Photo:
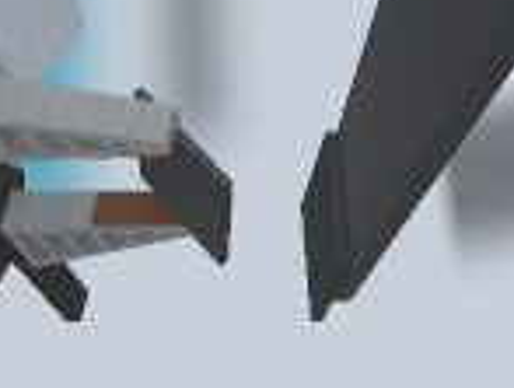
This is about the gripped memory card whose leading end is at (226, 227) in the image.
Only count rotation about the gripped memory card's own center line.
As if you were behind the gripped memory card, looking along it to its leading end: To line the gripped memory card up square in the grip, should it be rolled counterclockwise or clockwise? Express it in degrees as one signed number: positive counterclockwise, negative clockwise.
-16
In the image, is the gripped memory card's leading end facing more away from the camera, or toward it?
toward
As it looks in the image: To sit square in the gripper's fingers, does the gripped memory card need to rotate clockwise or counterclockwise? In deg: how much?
counterclockwise, 16°
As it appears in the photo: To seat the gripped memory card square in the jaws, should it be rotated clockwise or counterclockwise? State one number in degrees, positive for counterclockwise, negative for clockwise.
16
